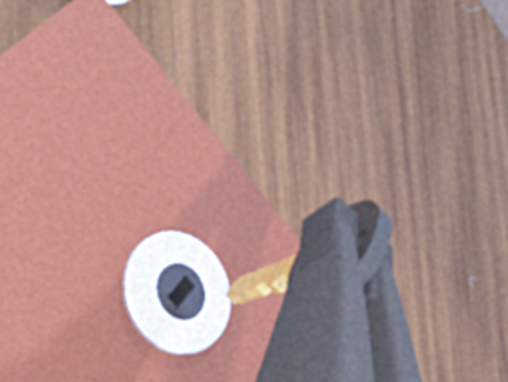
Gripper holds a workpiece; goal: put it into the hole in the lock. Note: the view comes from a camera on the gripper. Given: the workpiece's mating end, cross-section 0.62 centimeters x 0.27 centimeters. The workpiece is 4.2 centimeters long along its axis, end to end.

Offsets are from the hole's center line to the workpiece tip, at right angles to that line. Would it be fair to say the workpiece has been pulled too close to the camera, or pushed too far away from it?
pushed
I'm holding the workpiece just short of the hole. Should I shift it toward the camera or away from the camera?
I should shift it toward the camera.
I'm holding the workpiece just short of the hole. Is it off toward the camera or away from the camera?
It's off away from the camera.
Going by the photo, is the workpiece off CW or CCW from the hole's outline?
It's off 12° CCW.
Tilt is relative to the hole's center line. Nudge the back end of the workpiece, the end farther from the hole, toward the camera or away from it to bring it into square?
Toward the camera
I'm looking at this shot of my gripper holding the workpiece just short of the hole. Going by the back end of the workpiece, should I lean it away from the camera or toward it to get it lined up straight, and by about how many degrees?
Toward the camera, 2°
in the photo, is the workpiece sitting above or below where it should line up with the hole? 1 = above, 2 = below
2
